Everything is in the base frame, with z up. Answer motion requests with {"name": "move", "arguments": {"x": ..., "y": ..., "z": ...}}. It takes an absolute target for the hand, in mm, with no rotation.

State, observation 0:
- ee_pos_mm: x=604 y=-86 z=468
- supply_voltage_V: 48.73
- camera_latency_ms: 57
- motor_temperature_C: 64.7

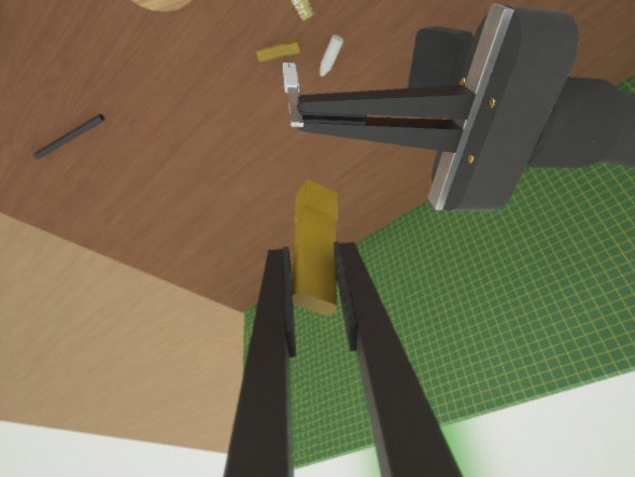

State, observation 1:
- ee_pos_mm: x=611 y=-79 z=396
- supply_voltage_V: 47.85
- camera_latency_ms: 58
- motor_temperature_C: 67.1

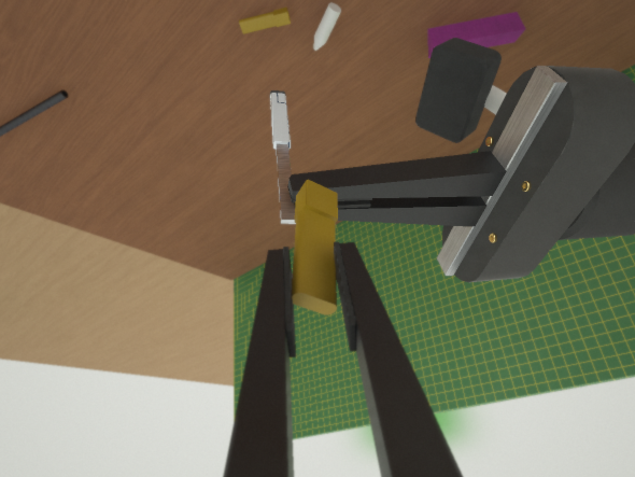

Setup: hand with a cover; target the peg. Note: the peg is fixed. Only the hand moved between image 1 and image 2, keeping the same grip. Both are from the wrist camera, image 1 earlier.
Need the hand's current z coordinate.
396 mm

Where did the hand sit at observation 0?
x=604 y=-86 z=468
